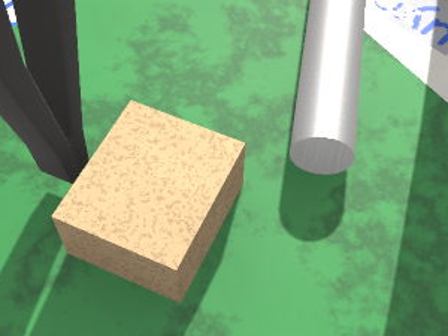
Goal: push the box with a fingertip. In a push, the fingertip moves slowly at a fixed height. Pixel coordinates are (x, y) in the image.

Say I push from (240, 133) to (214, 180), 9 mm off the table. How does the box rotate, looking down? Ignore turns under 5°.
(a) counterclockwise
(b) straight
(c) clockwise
c

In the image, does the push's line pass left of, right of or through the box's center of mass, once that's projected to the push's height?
Right of it

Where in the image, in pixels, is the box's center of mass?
(155, 198)

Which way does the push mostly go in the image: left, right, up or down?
down
